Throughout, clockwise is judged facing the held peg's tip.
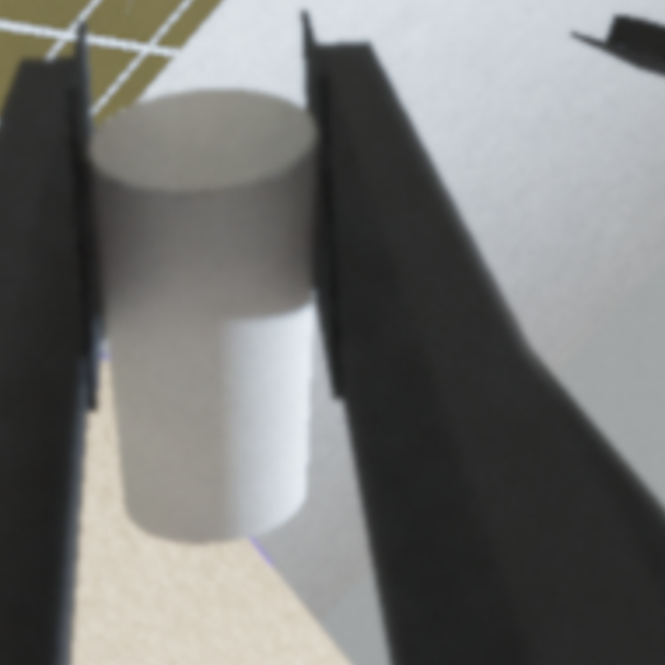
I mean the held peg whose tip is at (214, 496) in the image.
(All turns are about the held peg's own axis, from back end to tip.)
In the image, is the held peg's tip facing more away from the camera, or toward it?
Away

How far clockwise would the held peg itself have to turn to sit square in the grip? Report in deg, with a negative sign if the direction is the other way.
-5
